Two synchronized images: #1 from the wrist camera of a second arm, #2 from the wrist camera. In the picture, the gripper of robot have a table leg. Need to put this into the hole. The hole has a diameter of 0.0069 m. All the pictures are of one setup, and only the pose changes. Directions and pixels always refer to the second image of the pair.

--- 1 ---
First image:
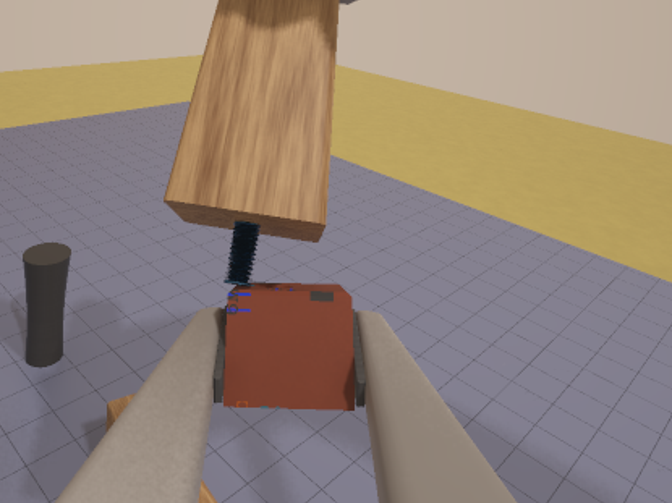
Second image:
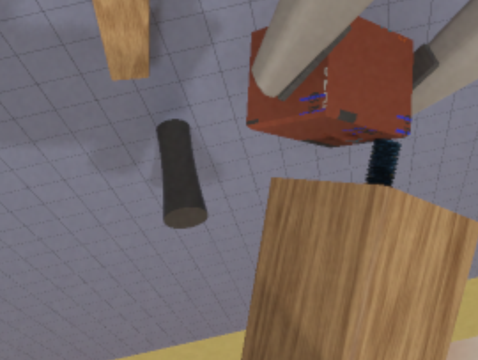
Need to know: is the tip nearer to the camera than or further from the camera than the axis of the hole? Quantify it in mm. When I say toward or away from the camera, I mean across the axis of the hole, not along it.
1.1 mm further
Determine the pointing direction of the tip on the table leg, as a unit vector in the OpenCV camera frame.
[0.22, -0.97, 0.11]
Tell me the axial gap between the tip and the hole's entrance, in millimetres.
0.6

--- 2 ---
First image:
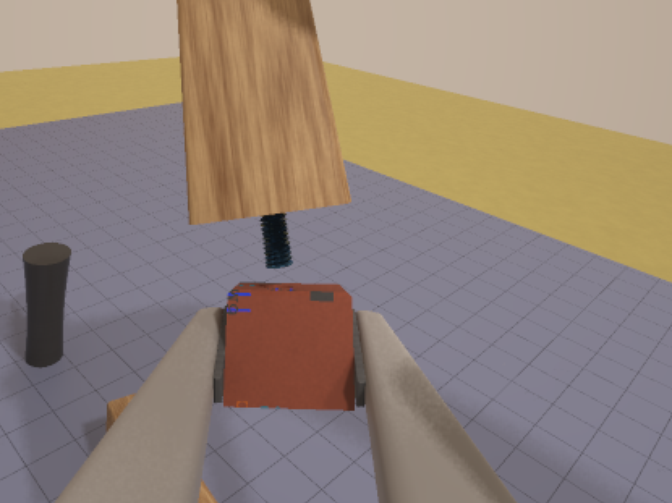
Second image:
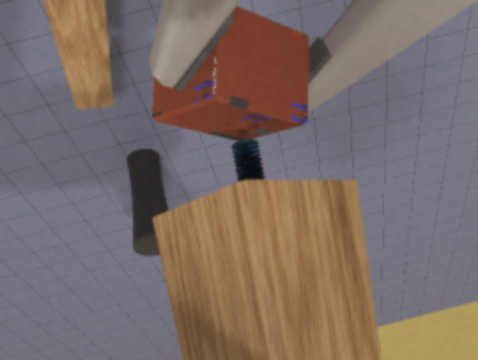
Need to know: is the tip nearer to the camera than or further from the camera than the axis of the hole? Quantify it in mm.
2.8 mm nearer
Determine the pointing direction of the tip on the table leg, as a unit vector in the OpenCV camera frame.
[-0.18, -0.97, 0.17]
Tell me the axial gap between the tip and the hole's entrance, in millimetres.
4.2

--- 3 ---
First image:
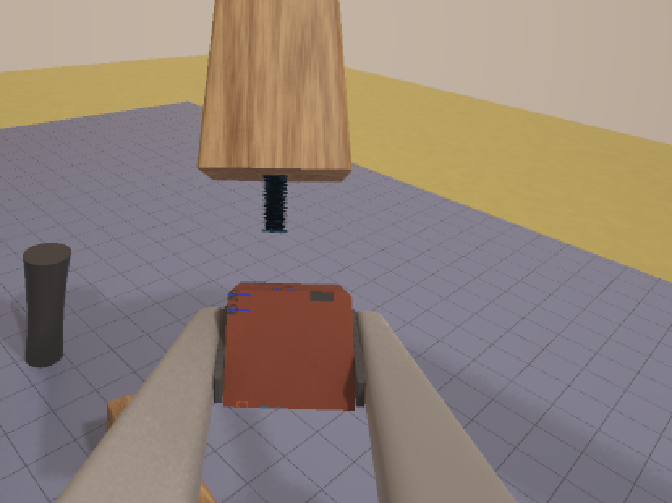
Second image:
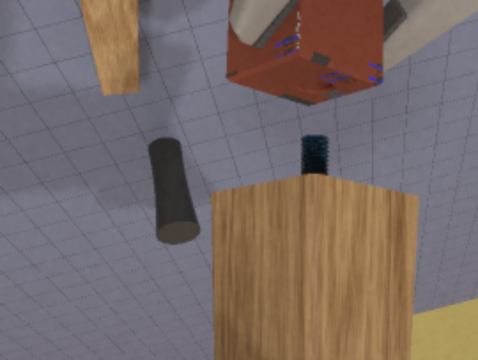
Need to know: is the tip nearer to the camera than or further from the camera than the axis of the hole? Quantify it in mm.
0.0 mm
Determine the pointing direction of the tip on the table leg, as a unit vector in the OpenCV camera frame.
[0.02, -0.98, 0.18]
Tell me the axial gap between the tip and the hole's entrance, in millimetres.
10.8

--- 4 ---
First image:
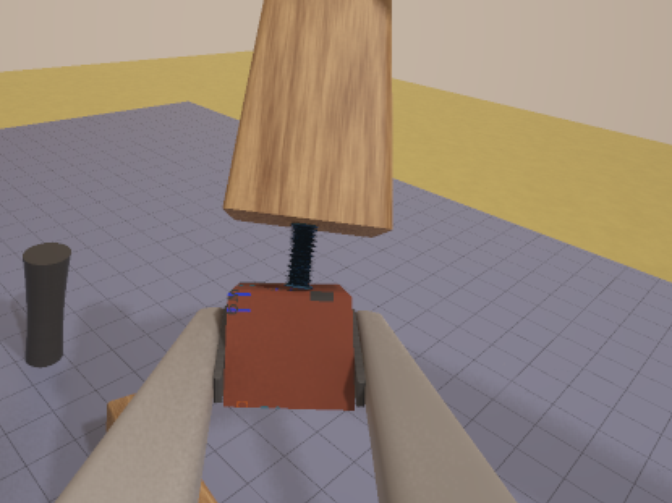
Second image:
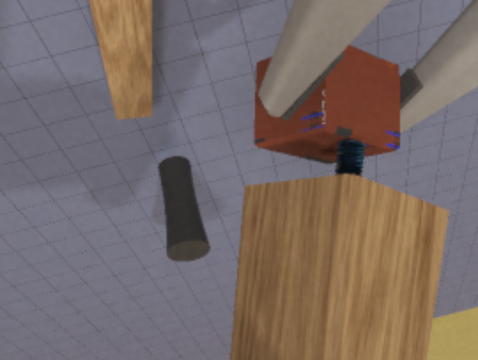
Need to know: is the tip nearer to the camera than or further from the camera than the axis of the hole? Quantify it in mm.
9.8 mm nearer
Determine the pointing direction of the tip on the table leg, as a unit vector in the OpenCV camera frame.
[0.13, -0.97, 0.21]
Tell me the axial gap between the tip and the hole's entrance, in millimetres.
0.5
